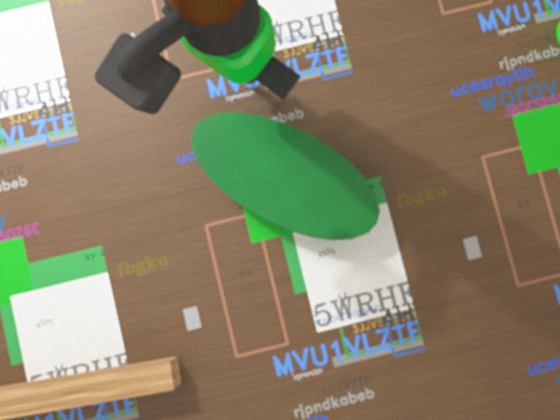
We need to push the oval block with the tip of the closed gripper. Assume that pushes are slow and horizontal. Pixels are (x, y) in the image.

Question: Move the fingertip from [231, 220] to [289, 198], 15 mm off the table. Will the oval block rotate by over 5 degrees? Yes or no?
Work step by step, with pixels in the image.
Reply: In the image, it goes mostly right.
The center of mass is at [285, 177].
The push's line passes below the center of mass.
Pushing right, below the center of mass, turns it counterclockwise.
Answer: Yes
